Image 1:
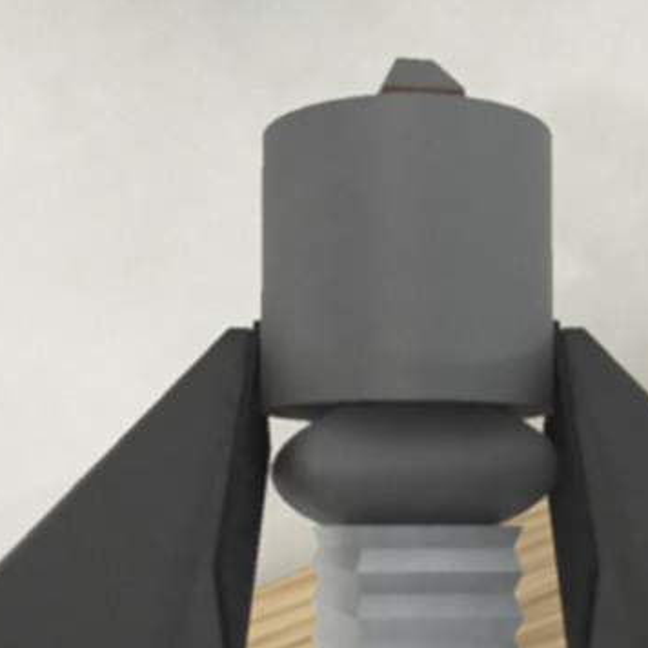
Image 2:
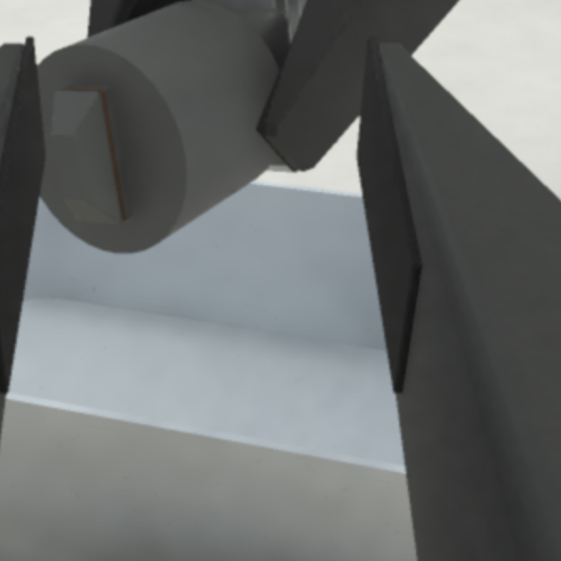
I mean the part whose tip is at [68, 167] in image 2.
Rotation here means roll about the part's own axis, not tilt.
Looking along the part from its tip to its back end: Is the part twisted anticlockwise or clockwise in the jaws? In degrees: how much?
anticlockwise, 11.1°
